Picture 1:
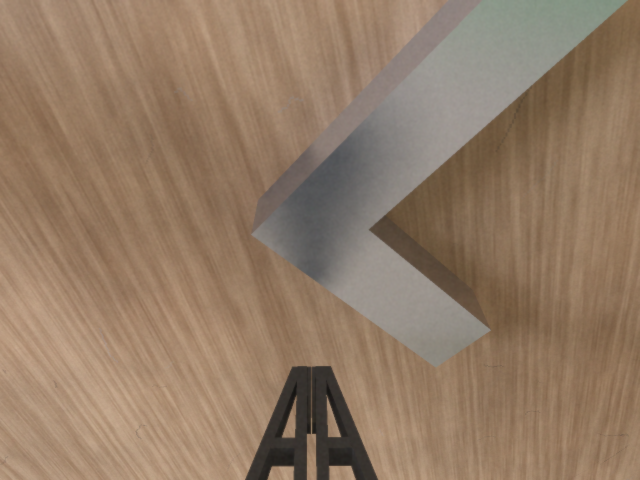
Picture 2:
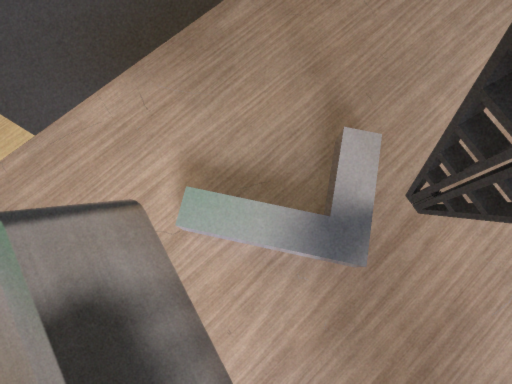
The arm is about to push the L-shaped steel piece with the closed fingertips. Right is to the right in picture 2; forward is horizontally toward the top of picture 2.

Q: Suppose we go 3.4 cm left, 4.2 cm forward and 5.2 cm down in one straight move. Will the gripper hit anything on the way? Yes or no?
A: Yes
